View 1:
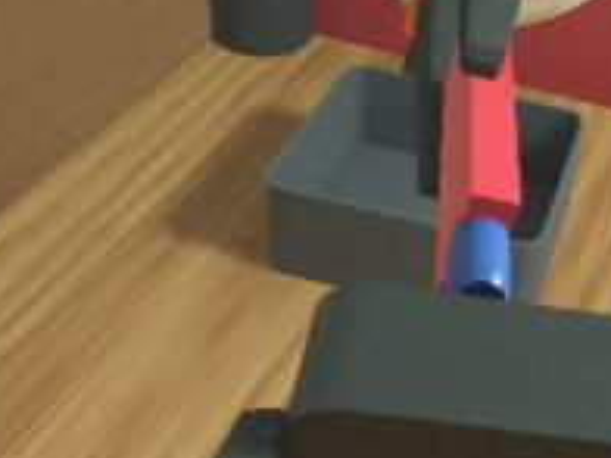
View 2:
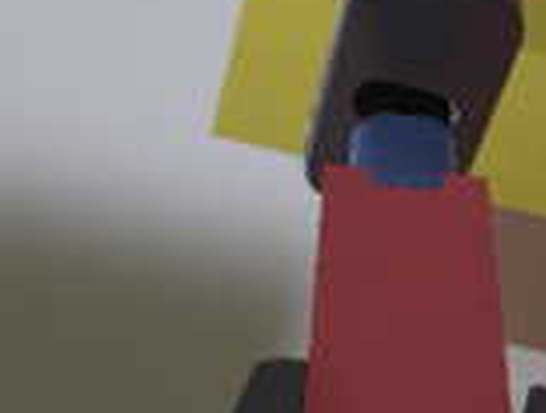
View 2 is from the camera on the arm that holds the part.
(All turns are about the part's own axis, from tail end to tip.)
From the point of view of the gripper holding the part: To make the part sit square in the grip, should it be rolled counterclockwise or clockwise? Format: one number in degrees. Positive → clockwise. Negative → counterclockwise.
0
